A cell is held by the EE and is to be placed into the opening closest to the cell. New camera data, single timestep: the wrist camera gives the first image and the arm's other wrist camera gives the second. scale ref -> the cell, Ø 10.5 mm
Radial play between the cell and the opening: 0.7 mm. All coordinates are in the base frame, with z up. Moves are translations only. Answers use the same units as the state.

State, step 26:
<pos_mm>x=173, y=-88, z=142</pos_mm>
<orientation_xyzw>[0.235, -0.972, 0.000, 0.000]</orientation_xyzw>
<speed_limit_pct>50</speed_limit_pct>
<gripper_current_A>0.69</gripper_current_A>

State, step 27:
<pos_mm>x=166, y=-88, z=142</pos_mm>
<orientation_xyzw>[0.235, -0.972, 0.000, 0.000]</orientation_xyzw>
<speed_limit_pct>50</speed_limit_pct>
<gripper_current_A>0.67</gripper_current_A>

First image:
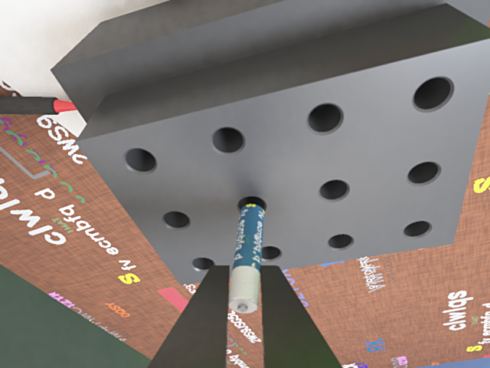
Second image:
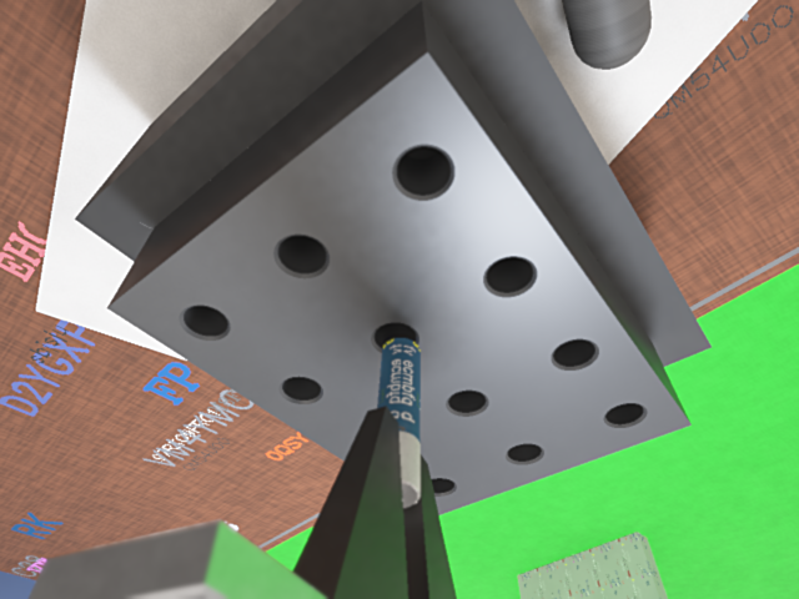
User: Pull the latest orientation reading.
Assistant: [0.235, -0.972, 0.000, 0.000]

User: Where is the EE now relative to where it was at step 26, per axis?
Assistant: x=-7, y=0, z=0

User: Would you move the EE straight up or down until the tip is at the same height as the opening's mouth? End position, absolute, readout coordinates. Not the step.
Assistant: x=166, y=-88, z=137
